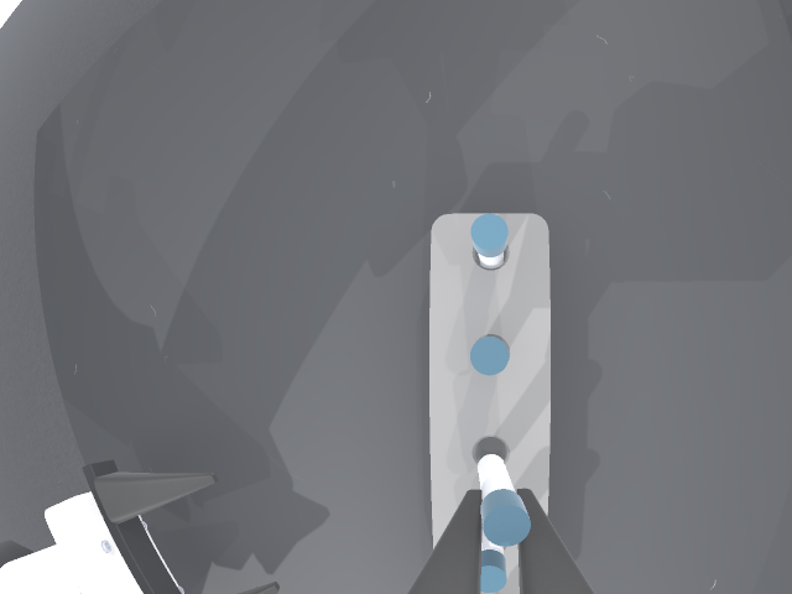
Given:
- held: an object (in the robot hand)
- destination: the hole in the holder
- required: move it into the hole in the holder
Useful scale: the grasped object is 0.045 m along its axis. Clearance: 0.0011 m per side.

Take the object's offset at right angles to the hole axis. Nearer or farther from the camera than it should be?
farther
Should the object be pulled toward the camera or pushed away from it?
pulled
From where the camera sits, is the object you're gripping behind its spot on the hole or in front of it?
Behind
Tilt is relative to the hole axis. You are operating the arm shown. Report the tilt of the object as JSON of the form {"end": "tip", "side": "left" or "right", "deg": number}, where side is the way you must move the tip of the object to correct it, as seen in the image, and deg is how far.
{"end": "tip", "side": "right", "deg": 5}
